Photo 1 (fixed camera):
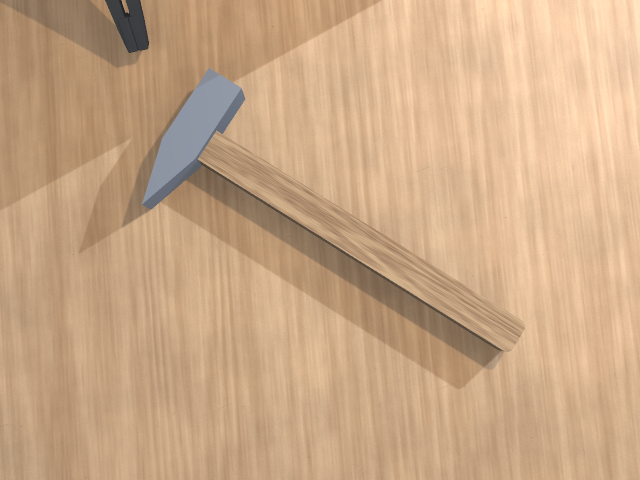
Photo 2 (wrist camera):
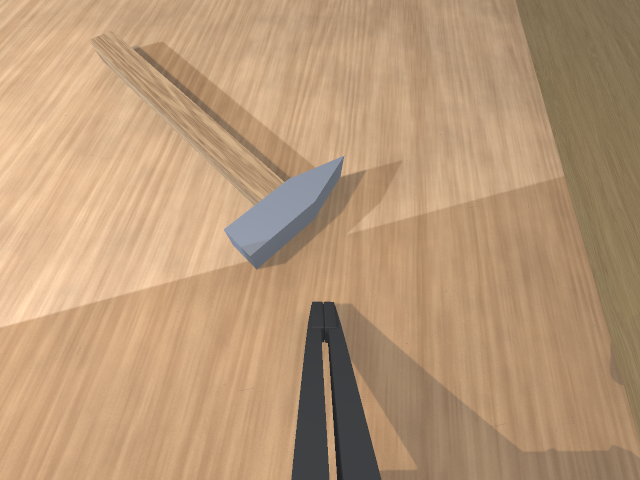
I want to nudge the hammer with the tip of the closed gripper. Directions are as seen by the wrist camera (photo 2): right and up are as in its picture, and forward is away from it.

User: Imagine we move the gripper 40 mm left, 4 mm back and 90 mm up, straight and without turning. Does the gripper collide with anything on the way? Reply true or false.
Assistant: false

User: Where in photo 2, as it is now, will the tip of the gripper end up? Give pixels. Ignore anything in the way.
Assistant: [257, 164]

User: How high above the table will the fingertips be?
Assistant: 51 mm

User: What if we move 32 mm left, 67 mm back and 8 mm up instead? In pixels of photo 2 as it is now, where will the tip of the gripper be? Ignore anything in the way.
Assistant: [244, 328]
